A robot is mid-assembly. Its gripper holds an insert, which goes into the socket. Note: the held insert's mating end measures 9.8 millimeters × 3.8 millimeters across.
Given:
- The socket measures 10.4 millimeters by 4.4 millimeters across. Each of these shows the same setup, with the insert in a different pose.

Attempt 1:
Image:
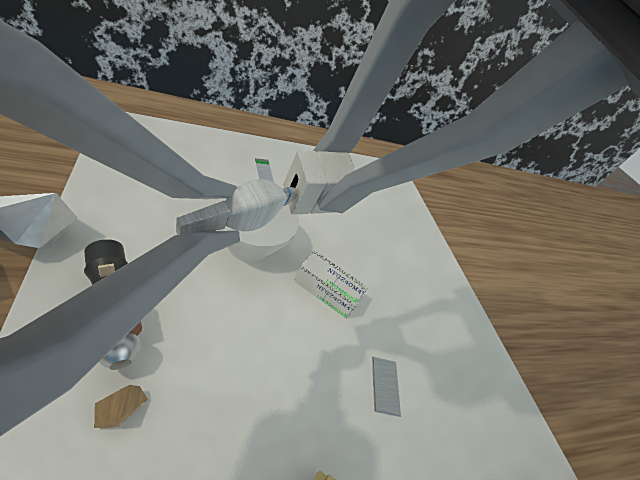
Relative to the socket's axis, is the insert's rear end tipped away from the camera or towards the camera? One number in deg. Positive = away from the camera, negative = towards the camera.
-10.3
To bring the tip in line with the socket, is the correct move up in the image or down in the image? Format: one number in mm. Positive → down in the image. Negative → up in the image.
-4.0
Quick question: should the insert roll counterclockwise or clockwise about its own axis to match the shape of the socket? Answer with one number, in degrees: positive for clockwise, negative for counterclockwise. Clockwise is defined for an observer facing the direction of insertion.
-1.8
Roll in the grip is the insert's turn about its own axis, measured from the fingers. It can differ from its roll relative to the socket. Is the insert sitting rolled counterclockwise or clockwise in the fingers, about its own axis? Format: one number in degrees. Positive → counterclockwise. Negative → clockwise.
31.6
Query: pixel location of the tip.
(295, 193)
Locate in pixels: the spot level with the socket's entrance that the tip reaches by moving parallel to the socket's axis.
(296, 193)
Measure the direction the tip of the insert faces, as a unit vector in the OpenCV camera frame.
[0.78, -0.31, 0.54]

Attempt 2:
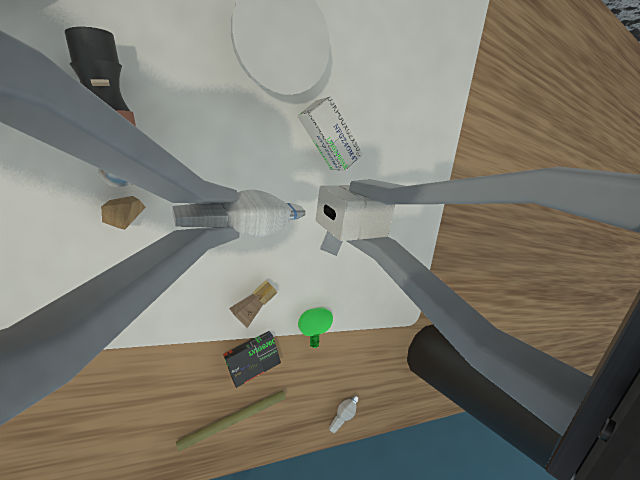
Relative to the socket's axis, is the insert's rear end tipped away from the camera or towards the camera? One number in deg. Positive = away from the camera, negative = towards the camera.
0.1
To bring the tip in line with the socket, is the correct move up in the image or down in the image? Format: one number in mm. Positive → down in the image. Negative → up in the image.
1.1
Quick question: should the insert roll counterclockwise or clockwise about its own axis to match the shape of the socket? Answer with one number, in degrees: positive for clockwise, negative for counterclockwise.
-4.9
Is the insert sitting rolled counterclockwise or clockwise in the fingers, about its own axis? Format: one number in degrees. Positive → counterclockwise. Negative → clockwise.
-25.5
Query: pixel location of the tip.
(302, 210)
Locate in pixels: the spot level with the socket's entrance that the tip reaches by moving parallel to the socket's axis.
(326, 209)
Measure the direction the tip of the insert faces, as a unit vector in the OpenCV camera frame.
[0.89, -0.07, 0.46]

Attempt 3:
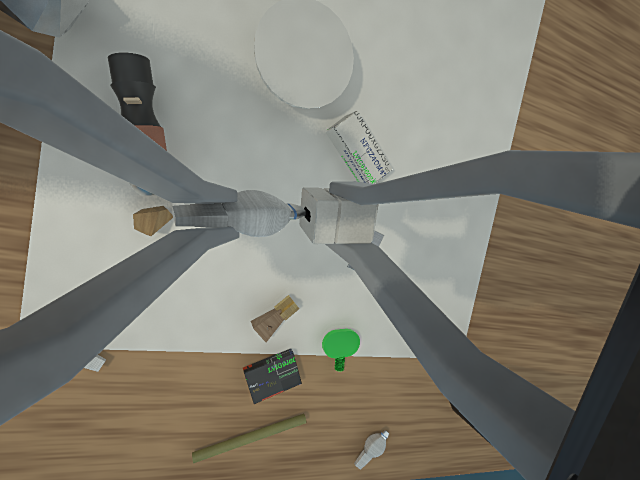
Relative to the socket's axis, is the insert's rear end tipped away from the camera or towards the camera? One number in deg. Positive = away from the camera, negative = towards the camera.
-10.4
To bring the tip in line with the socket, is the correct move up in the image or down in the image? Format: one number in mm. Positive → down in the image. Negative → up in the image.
1.3
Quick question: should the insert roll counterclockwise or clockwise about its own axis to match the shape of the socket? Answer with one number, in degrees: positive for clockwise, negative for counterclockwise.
-7.9
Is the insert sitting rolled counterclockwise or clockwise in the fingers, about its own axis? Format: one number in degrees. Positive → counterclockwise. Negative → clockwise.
-25.0
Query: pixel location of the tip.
(302, 210)
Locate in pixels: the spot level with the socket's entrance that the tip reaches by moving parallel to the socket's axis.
(304, 210)
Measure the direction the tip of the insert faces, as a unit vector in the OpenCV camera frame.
[0.89, -0.07, 0.46]
